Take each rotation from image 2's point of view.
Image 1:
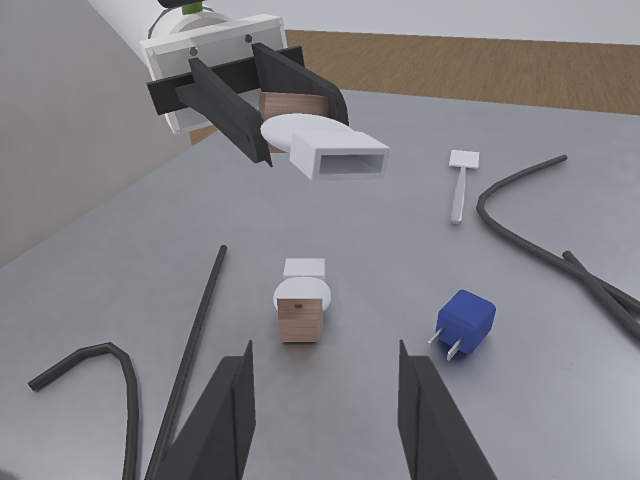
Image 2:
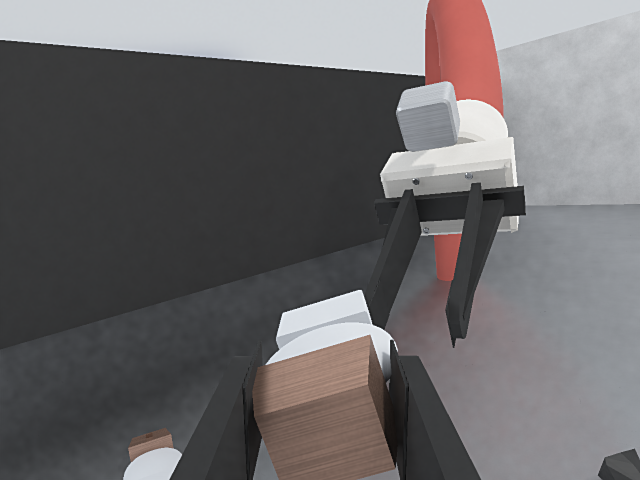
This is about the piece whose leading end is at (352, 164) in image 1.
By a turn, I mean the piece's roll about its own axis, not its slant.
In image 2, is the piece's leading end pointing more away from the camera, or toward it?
away
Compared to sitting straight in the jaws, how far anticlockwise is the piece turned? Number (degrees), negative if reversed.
+17
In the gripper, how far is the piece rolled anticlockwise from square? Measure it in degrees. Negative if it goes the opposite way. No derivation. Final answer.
+17
